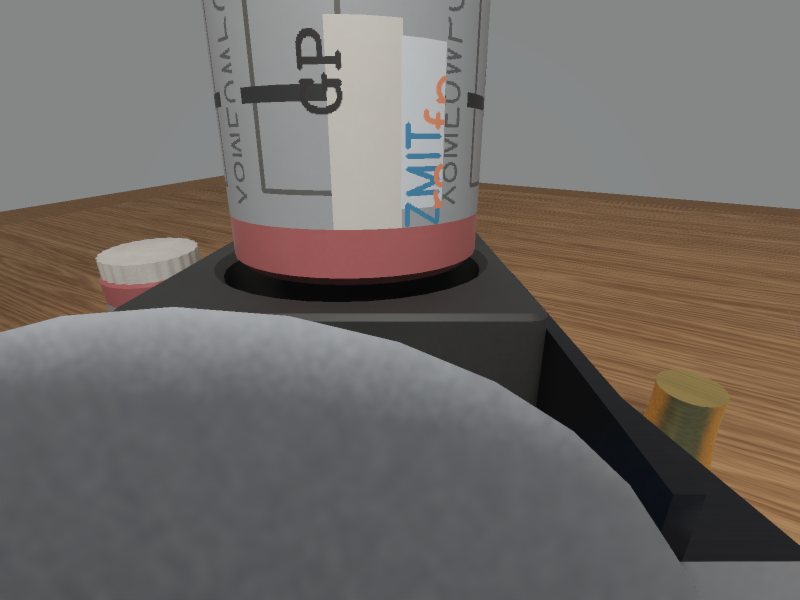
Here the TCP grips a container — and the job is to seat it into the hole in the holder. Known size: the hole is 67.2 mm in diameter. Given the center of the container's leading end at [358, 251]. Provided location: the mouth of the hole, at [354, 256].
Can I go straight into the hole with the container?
Yes. It's lined up and straight, so push it straight in.
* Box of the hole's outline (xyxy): [222, 233, 479, 298]
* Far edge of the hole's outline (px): [354, 233]
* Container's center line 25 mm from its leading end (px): [354, 153]
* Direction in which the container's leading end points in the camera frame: [0.00, 0.94, 0.34]
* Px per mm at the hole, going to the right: 3.7
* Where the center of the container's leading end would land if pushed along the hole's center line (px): [358, 258]
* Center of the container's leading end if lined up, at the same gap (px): [354, 250]
